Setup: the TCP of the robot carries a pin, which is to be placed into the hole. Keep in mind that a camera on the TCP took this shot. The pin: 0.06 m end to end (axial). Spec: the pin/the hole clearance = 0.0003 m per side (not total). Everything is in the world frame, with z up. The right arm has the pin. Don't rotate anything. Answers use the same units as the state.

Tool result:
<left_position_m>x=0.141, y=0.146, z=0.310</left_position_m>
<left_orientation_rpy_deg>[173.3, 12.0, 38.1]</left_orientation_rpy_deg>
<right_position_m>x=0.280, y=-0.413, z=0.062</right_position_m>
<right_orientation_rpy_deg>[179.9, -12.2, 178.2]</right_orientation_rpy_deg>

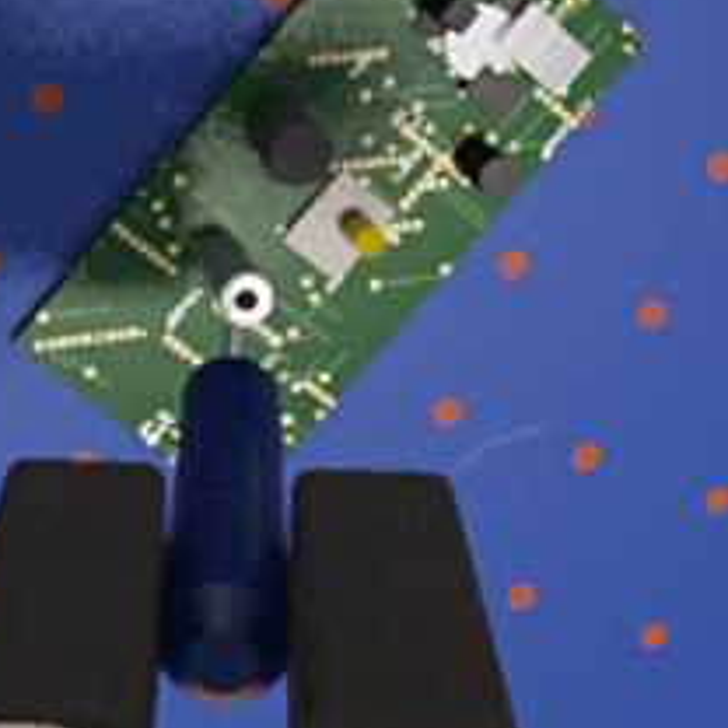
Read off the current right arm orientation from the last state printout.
[179.9, -12.2, 178.2]

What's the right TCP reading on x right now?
0.280
